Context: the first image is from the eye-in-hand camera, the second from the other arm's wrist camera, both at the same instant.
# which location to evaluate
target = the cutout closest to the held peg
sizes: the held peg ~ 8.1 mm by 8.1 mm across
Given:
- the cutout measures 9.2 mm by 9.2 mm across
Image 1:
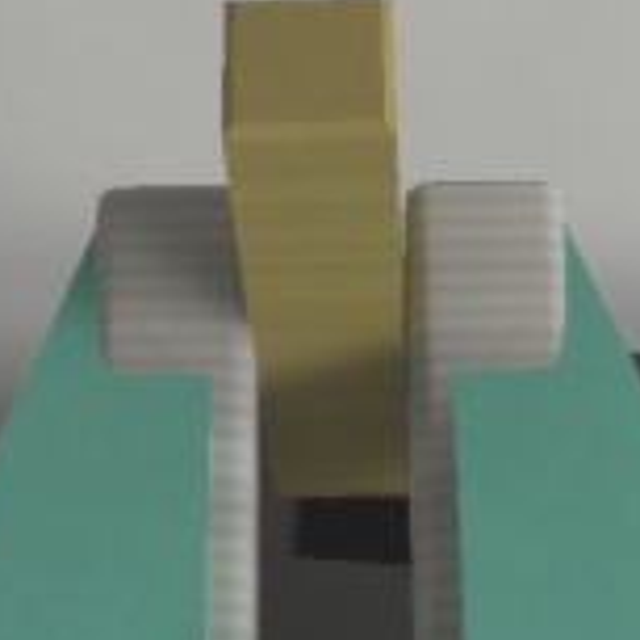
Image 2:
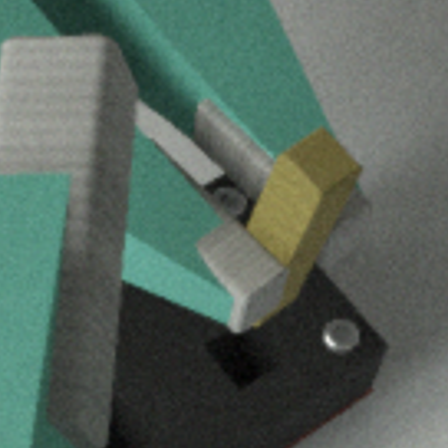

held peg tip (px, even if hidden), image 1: (342, 439)
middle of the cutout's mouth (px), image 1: (360, 496)
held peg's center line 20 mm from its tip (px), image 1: (327, 266)
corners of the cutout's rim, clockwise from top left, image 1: (297, 427), (433, 436), (424, 566), (285, 556)
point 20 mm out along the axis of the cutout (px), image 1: (359, 373)
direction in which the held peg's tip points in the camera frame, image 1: [0.04, 0.52, 0.85]
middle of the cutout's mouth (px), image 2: (245, 352)
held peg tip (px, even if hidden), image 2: (256, 295)
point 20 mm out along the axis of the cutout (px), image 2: (264, 286)
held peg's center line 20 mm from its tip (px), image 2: (288, 228)
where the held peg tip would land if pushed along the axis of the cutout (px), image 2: (243, 341)
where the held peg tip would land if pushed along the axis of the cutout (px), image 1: (344, 520)

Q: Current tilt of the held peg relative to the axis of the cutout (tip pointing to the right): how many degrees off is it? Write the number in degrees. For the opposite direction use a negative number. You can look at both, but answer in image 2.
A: -5

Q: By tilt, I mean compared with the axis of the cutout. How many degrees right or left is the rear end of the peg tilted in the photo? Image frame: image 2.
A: 5° right.

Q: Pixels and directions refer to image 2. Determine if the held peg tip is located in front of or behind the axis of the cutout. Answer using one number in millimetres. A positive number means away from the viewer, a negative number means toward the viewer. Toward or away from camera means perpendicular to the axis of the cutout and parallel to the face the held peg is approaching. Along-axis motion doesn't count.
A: 2

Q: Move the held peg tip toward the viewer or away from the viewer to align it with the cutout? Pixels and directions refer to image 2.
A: toward

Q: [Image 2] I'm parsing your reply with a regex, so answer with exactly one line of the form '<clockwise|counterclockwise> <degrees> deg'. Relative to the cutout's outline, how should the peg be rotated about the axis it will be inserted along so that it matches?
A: clockwise 5 deg

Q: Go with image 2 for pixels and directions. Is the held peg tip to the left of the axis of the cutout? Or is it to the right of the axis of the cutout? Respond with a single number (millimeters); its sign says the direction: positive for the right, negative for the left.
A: -1

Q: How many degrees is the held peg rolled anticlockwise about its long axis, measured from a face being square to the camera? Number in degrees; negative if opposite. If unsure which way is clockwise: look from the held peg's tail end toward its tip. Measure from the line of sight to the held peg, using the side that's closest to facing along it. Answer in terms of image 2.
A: -25

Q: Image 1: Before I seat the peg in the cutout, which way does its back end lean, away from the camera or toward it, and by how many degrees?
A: Away from the camera, by 5 degrees.

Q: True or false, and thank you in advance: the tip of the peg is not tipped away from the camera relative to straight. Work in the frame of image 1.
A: True

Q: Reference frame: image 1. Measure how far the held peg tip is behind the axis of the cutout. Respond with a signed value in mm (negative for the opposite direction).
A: -2

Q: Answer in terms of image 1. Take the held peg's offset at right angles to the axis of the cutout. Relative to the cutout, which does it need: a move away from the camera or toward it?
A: away
